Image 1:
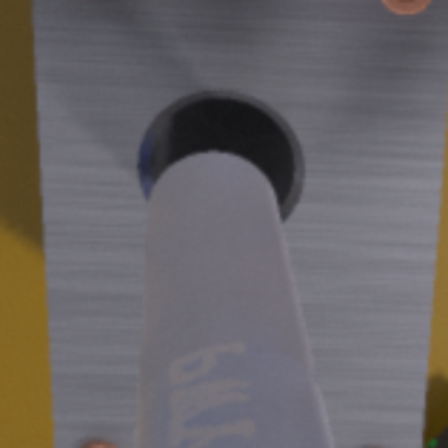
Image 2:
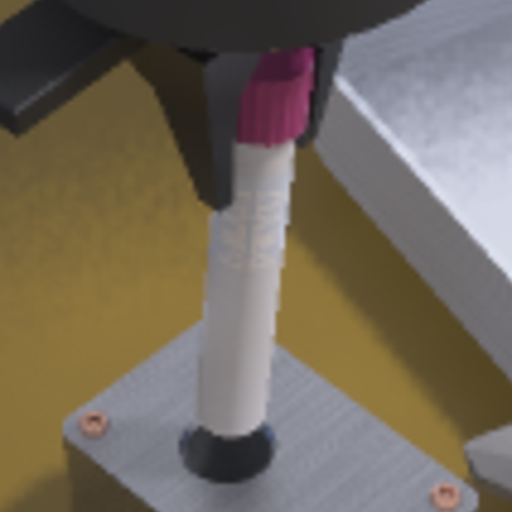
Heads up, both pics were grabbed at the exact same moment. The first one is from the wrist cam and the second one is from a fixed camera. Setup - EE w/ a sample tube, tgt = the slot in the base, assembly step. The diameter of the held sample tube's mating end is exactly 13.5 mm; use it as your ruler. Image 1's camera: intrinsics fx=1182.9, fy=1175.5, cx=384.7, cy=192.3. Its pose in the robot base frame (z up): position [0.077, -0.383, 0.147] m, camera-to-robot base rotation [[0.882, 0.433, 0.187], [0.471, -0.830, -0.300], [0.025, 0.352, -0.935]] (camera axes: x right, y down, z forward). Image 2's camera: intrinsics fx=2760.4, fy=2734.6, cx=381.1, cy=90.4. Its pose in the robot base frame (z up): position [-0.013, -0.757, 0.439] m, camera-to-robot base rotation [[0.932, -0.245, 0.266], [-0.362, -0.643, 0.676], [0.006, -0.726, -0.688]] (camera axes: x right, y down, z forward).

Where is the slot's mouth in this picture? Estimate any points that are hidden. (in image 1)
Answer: (221, 170)
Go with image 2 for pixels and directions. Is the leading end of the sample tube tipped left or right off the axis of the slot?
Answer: Left
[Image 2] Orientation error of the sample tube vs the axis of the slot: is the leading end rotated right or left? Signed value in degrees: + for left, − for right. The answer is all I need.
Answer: 6
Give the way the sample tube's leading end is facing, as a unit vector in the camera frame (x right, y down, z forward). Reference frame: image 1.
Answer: [-0.17, -0.35, 0.92]
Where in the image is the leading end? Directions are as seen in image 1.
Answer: (212, 209)
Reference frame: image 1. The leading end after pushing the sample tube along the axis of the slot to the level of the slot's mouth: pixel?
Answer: (222, 177)
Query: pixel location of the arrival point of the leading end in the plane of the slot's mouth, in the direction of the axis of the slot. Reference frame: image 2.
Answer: (231, 448)
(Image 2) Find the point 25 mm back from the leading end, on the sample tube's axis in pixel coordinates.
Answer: (239, 319)
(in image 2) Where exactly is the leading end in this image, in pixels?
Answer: (229, 415)
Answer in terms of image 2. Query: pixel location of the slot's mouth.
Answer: (228, 446)
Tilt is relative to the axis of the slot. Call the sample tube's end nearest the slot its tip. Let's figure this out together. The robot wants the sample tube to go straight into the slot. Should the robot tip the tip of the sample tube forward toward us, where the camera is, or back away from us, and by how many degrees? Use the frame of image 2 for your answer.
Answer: Back away from us, 6 degrees.
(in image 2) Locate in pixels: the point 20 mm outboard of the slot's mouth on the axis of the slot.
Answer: (224, 379)
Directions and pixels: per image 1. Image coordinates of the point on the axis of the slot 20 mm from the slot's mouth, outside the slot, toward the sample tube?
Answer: (200, 237)
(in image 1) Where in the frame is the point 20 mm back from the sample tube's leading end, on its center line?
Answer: (219, 289)
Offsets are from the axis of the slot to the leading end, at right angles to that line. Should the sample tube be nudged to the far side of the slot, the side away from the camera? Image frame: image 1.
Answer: No
